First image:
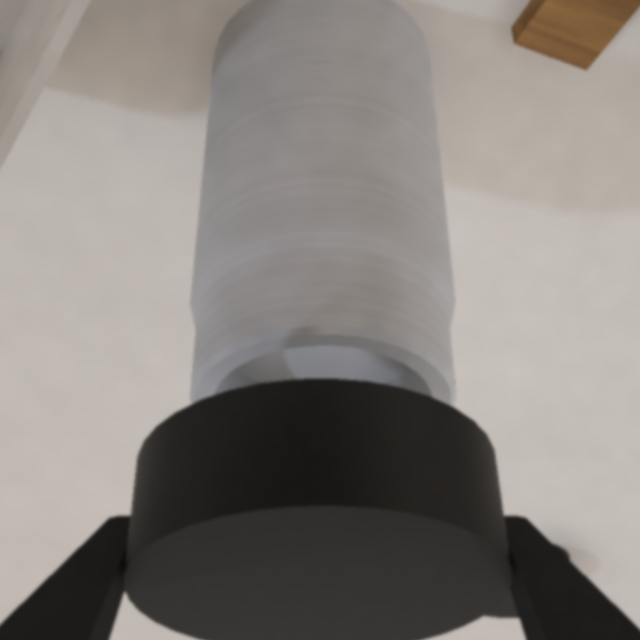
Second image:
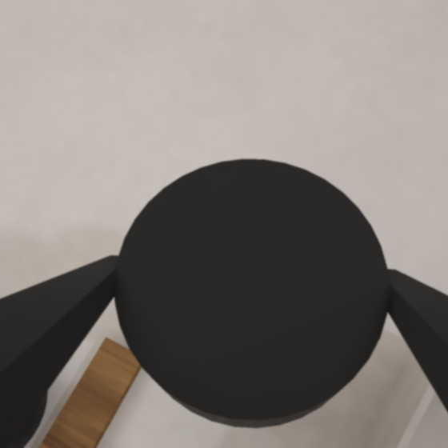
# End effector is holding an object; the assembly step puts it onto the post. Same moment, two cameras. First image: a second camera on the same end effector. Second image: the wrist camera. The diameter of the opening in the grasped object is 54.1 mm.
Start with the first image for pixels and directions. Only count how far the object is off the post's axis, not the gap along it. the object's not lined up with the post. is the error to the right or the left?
to the left
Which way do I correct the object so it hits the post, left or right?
right
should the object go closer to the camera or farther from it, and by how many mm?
farther from the camera, 22.3 mm
